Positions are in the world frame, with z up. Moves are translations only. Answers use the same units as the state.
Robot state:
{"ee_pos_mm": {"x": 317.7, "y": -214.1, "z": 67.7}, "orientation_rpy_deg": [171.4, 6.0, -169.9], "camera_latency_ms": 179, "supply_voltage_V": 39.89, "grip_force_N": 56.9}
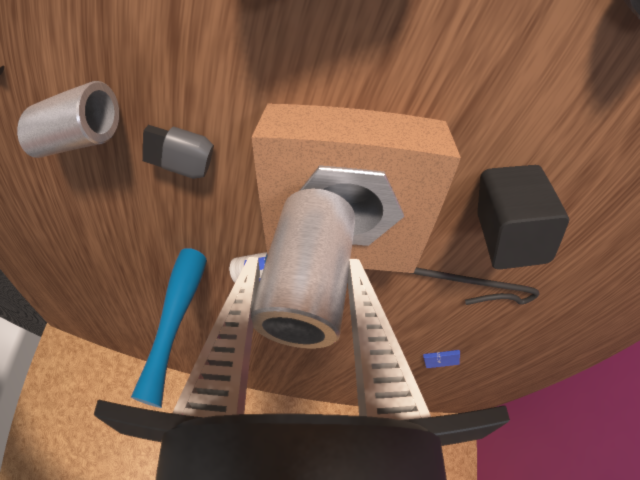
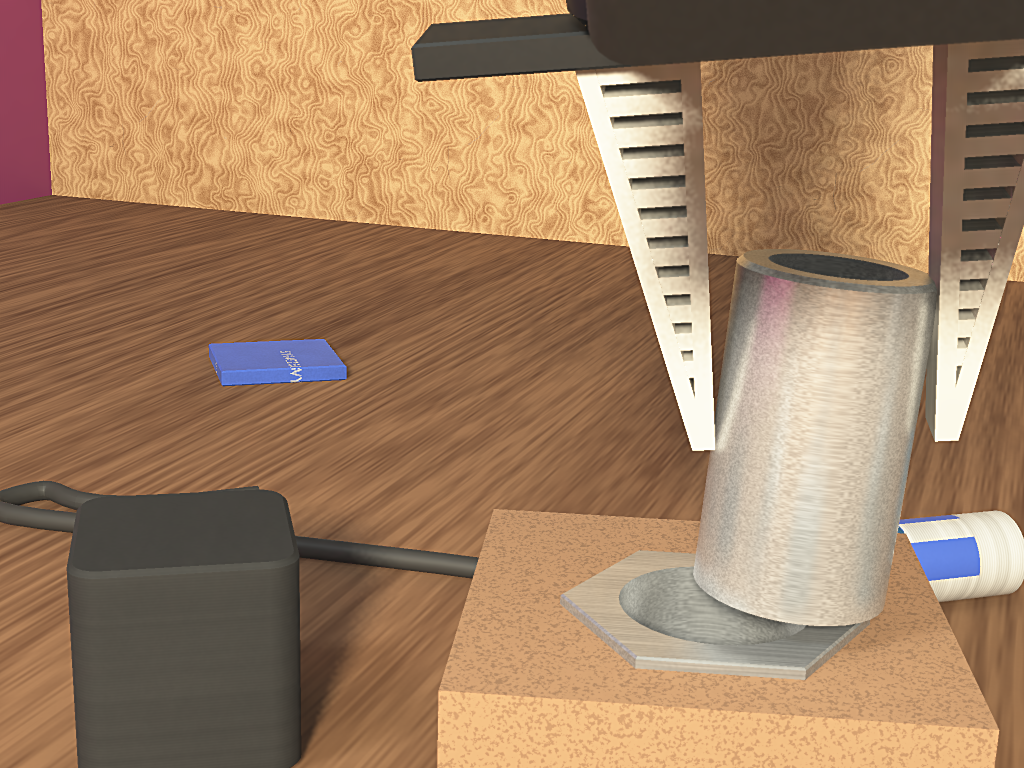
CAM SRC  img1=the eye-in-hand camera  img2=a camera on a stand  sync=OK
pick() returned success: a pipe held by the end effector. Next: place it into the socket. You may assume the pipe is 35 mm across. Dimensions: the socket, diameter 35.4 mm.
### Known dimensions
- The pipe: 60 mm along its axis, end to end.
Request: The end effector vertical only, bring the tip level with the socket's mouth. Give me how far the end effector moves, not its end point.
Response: {"x": 0.0, "y": 0.0, "z": -4.0}
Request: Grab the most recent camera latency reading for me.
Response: 179 ms
